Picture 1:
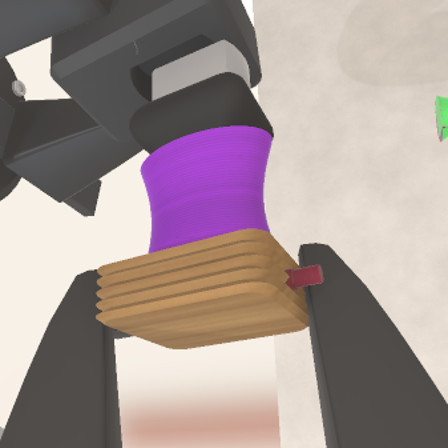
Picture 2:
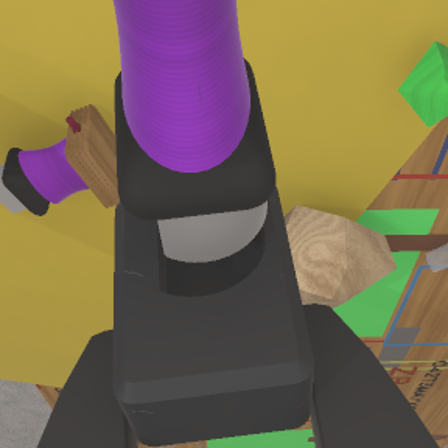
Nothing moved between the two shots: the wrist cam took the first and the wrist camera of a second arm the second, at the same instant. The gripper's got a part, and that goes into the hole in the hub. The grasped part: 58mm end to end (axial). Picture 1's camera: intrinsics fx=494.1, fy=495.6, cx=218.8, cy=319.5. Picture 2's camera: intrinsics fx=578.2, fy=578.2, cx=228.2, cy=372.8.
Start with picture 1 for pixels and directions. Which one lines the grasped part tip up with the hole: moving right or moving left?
Left
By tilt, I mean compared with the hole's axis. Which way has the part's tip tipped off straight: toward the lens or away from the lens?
Toward the lens, by 4°.
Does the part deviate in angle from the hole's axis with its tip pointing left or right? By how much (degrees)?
Right, 3°
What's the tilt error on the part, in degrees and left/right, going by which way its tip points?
3° right
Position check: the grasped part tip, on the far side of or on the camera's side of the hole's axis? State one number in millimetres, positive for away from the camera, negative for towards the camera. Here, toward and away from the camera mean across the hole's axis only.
-1
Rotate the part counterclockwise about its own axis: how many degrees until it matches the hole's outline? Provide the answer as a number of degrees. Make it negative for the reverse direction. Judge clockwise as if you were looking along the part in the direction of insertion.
-1
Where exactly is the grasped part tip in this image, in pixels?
[200, 73]
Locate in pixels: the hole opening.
[178, 72]
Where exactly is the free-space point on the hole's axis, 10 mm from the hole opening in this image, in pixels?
[181, 107]
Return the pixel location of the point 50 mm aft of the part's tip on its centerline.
[208, 284]
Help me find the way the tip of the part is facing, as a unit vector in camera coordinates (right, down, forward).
[-0.04, -0.96, 0.29]
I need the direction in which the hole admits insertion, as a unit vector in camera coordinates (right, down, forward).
[-0.09, -0.93, 0.34]
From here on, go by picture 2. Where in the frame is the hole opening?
[197, 243]
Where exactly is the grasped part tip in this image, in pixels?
[199, 212]
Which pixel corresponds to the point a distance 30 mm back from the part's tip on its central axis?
[177, 24]
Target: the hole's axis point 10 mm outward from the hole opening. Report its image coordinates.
[187, 193]
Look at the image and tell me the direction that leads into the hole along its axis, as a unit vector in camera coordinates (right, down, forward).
[0.08, 0.53, 0.84]
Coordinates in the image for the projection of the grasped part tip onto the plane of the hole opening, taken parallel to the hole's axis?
[201, 220]
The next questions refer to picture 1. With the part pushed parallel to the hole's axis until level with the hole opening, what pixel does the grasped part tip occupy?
[200, 67]
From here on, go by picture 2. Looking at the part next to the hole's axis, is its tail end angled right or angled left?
Right
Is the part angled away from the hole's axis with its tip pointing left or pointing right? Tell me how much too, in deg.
Left, 2°
